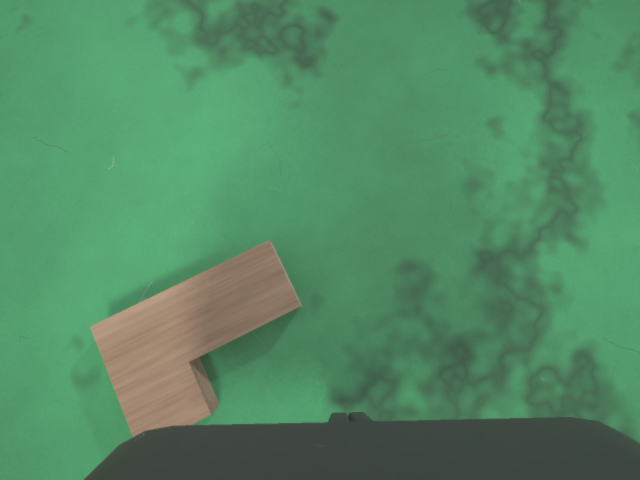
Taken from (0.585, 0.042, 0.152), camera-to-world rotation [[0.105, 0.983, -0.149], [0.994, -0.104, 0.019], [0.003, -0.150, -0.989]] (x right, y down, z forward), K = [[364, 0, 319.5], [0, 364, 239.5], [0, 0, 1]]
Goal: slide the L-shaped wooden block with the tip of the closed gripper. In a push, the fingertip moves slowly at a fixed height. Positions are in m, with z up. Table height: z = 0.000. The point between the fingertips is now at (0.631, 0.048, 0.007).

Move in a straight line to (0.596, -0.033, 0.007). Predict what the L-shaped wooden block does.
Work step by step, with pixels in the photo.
The push goes from (347, 418) to (126, 345).
In the photo, it goes mostly left.
The center of mass is at (194, 333).
The push's line passes below the center of mass.
Pushing left, below the center of mass, turns it clockwise.
Answer: It slides, and turns clockwise by about 45° (seen from above).

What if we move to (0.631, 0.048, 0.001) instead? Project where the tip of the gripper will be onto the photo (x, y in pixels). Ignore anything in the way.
(346, 412)

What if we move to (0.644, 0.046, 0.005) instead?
(345, 453)

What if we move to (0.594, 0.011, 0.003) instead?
(244, 326)

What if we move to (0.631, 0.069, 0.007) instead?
(402, 412)
